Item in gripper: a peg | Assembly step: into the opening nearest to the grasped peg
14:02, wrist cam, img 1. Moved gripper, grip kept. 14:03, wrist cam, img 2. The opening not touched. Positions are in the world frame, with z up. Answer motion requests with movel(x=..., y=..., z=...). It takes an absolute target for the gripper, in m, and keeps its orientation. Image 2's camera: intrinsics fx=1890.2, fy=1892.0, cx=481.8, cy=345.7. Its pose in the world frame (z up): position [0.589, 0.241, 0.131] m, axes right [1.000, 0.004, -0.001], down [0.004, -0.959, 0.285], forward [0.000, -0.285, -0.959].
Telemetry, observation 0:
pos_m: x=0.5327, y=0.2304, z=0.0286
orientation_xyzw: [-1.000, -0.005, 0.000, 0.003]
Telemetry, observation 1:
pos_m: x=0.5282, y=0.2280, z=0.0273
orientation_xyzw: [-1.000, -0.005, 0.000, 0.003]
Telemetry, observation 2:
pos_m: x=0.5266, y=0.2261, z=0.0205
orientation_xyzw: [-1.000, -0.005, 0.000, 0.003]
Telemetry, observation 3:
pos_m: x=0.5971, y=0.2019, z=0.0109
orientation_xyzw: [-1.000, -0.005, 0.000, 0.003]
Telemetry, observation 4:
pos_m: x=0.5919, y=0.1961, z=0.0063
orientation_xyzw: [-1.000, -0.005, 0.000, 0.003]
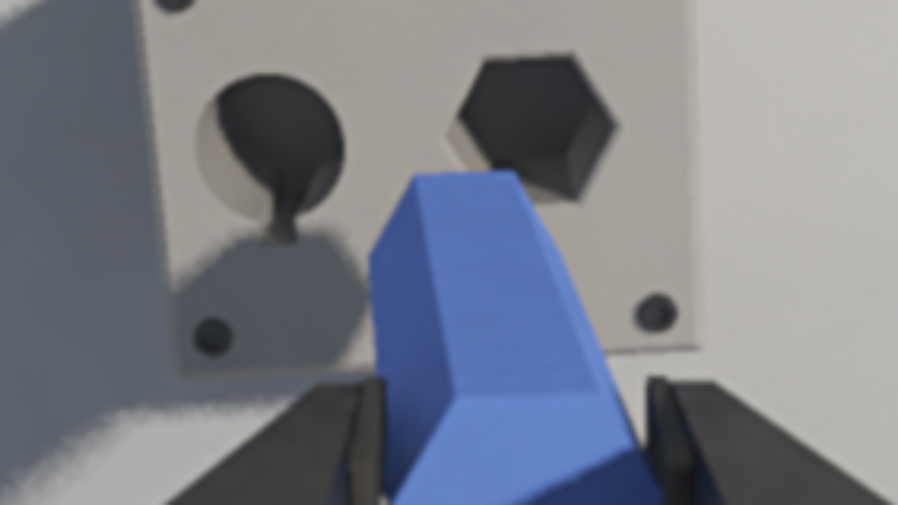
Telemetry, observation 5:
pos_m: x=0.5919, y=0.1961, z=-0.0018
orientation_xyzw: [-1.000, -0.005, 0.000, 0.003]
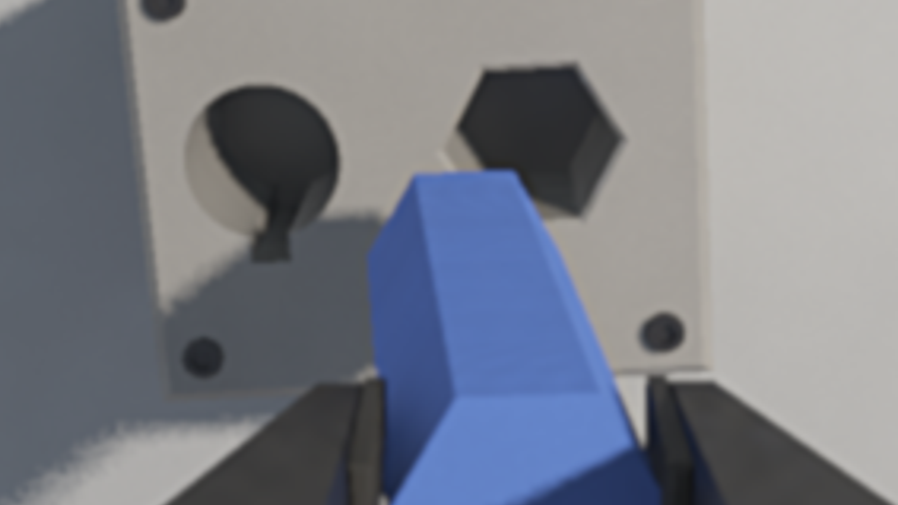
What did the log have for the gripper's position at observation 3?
x=0.5971, y=0.2019, z=0.0109
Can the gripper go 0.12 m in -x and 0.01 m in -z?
movel(x=0.4719, y=0.1961, z=-0.0118)
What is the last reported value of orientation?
[-1.000, -0.005, 0.000, 0.003]
